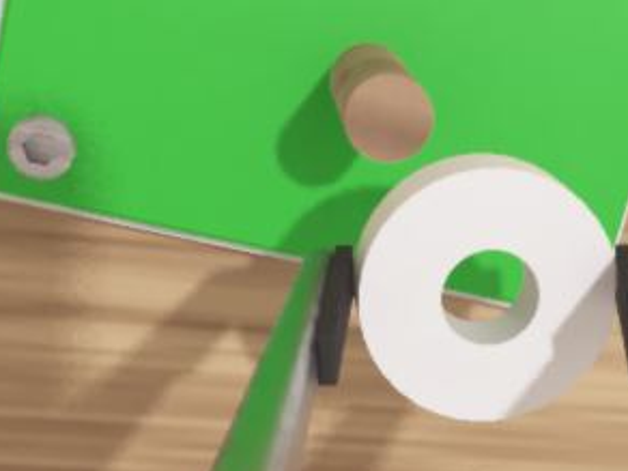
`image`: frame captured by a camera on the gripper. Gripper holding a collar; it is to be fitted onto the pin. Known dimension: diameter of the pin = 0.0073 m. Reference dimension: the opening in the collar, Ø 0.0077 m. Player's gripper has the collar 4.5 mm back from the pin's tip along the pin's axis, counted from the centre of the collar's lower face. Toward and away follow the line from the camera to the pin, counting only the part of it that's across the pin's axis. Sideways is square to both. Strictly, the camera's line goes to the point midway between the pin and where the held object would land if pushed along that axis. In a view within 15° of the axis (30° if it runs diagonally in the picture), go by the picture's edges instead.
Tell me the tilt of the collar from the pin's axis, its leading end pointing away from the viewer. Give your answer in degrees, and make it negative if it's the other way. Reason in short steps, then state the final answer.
If it were straight, the collar would be seen about 19° from end-on
It's seen about 18° from end-on
Its back end leans 19 - 18 = 1° toward the viewer, so its leading end points away from the viewer
Final answer: 1

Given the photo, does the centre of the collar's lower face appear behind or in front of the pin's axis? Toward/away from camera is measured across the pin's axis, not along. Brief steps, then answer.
Leading end at (477, 276), pin at (389, 119)
Gap along the axis ≈ 4.5 mm
Pushed straight on, it lands at (468, 260)
Its miss has a component of 162.4 px away from the viewer
Scale that way ≈ 11.74 px/mm
Offset = 162.4 / 11.74 = 13.8 mm
Final answer: behind
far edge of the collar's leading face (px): (532, 376)
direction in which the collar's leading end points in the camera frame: [-0.17, -0.28, 0.95]
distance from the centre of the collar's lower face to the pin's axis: 13.8 mm
